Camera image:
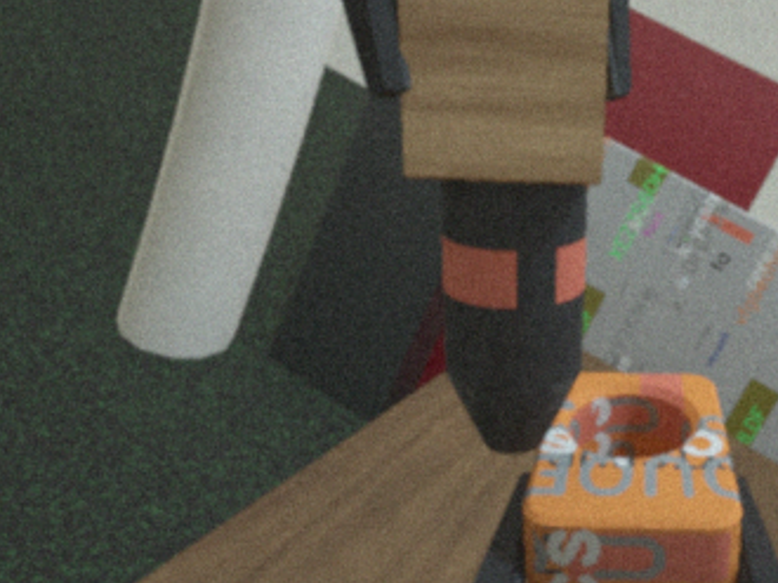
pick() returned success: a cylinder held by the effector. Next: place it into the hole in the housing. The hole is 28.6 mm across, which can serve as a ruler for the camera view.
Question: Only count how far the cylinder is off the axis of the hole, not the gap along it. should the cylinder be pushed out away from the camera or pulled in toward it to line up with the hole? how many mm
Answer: pushed out away from the camera, 11.8 mm
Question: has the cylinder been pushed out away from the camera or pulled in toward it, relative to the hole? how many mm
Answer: pulled in toward the camera, 11.8 mm
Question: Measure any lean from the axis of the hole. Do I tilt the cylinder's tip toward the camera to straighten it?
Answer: No.
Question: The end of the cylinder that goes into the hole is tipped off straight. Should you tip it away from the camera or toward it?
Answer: away
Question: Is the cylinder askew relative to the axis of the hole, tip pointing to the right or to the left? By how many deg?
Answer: Left, 2.3°
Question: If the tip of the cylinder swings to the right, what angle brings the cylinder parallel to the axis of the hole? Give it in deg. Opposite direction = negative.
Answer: 2.3
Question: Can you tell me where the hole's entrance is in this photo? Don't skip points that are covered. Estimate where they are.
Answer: x=630, y=417
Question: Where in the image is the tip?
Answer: x=514, y=437
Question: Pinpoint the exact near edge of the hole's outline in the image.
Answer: x=635, y=453
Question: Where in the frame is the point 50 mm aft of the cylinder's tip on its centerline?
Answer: x=515, y=205
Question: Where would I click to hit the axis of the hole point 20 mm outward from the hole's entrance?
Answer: x=631, y=337
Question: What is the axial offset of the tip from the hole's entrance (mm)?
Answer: 3.2 mm
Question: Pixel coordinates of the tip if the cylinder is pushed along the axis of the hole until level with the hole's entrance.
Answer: x=514, y=451
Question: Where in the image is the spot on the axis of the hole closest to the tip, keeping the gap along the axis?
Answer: x=630, y=404
